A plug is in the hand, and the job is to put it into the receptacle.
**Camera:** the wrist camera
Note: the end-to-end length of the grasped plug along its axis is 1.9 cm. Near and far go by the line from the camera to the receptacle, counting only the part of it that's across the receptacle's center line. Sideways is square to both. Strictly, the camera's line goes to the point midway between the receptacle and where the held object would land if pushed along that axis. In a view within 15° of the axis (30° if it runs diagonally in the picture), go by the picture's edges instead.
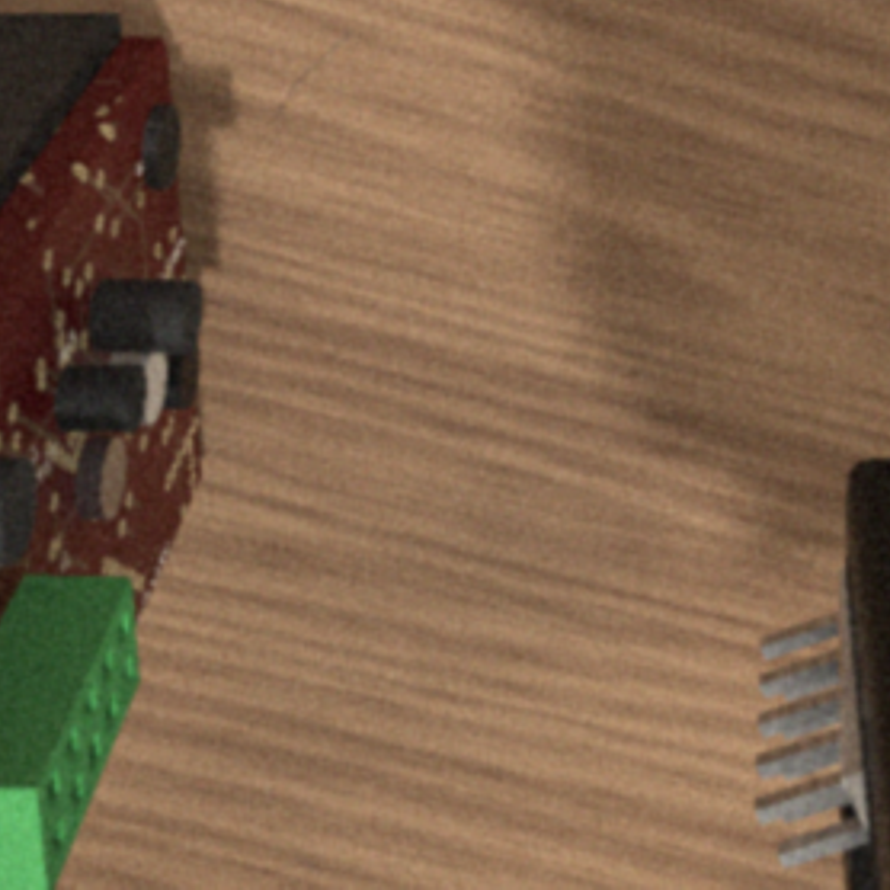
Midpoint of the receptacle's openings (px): [92, 731]
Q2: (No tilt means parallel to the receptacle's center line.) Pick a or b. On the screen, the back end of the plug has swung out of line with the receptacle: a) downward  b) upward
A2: b
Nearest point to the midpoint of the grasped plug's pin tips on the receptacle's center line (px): [771, 746]
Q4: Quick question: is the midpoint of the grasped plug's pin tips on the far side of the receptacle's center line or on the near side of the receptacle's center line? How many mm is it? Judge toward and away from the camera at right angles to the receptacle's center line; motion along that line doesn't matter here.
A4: Far side, 2.1 mm
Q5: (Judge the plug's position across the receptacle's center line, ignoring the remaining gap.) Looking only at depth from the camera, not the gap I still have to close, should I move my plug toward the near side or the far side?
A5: Toward the near side.
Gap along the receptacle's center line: 42.8 mm
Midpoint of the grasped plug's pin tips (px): [771, 747]
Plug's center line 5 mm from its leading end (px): [844, 723]
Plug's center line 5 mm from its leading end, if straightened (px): [850, 749]
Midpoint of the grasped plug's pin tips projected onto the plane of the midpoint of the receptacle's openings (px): [101, 731]
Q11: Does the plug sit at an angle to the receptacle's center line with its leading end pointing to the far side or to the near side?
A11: Far side
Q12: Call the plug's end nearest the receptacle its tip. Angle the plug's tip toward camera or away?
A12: toward
